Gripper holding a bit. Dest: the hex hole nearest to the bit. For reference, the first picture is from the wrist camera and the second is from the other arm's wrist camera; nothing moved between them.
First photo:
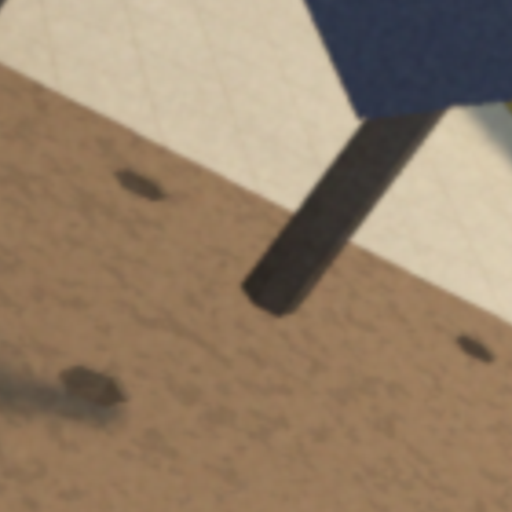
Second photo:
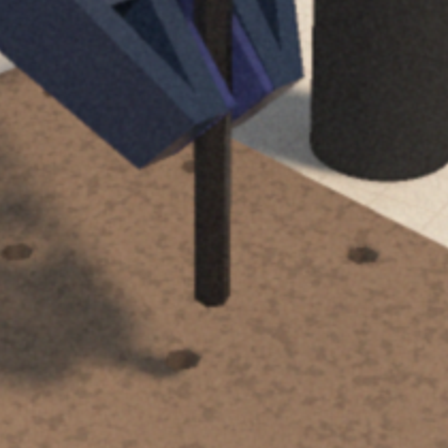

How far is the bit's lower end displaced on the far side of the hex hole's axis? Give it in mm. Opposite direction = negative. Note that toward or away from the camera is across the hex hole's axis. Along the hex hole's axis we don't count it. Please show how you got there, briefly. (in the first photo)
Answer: The first photo: leading end at (265, 301), hex hole at (94, 383)
The second photo: leading end at (212, 299), hex hole at (181, 357)
Let g be the gap along the axis, d the offset away from the first photo's camera, and s the offset to the right in the first photo
s ≈ 5.0 mm
In the first photo it looks 9.2 mm out along the axis: 0.85 g + 0.53 d - 0.01 s = 9.2
In the second photo it looks 3.3 mm across the axis (right is positive): 0.89 d + 0.46 s = 3.3
Solving: g = 10.2 mm, d = 1.1 mm
Answer: 1.1

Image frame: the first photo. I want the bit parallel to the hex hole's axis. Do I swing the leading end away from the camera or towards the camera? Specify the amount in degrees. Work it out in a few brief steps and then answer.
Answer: Leading end at (265, 301)
10 mm back along its center line: (356, 181)
If it were straight, that would be at (355, 183)
The difference has a component of 1.8 px away from the camera
At about 6.04 px/mm, that's 1.8 / 6.04 = 0.3 mm
Its top leans asin(0.3 / 10) = 2° that way, so its leading end points towards the camera
Answer: Away, 2°
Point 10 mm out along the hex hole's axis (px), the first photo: (181, 264)
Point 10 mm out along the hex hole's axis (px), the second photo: (178, 280)
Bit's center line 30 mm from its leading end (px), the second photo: (212, 18)
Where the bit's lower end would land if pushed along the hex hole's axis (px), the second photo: (214, 379)
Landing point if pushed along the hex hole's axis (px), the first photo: (178, 417)
